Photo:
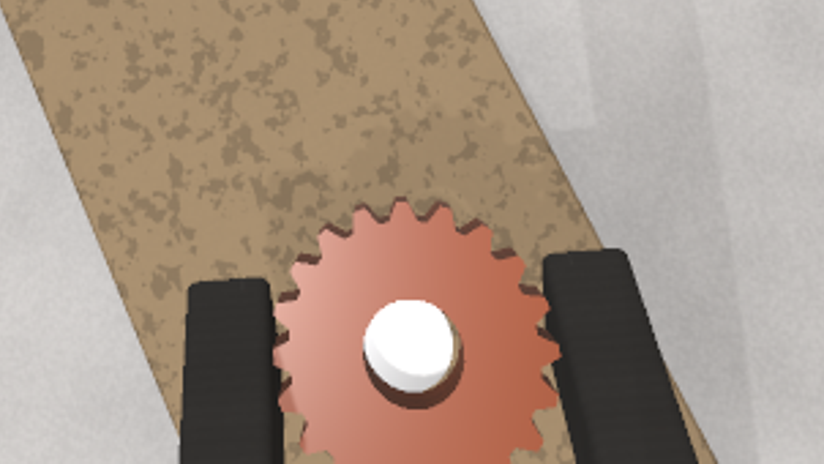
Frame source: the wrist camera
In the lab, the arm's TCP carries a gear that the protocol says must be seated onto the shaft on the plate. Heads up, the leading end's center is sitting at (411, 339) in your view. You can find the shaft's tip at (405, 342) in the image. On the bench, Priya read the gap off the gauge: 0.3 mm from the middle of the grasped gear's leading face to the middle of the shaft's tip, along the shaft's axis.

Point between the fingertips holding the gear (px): (408, 309)
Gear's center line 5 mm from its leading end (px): (412, 348)
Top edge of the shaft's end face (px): (404, 292)
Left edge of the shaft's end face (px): (359, 341)
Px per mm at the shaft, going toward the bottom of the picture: 10.7
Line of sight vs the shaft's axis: 9.9°
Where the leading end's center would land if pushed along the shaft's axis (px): (411, 339)
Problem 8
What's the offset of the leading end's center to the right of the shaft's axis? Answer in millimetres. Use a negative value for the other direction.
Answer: +0.5
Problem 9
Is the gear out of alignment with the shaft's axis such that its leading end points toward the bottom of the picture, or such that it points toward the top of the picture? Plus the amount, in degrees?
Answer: 0.4° down
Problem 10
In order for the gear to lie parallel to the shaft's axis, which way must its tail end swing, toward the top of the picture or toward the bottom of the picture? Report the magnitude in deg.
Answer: 0.4° down
